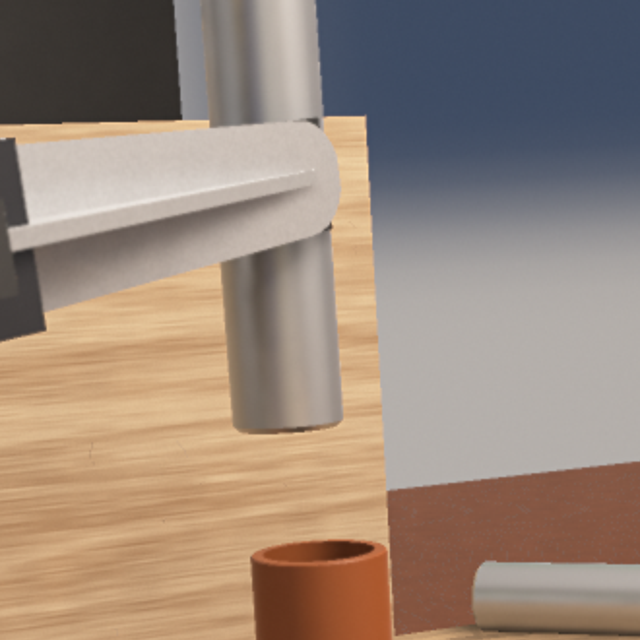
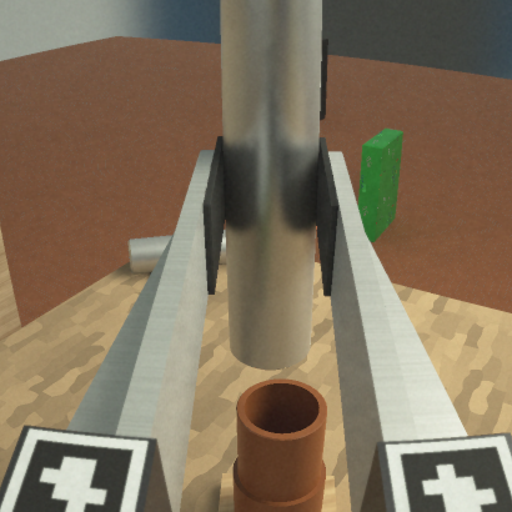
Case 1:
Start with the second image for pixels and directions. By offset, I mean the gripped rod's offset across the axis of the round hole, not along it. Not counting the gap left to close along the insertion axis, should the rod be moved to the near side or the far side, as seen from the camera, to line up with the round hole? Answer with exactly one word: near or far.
far
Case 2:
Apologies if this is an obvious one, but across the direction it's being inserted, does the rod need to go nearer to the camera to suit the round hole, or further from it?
further
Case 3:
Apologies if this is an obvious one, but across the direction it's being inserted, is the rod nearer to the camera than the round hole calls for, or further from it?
nearer
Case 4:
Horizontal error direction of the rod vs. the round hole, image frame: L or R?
L
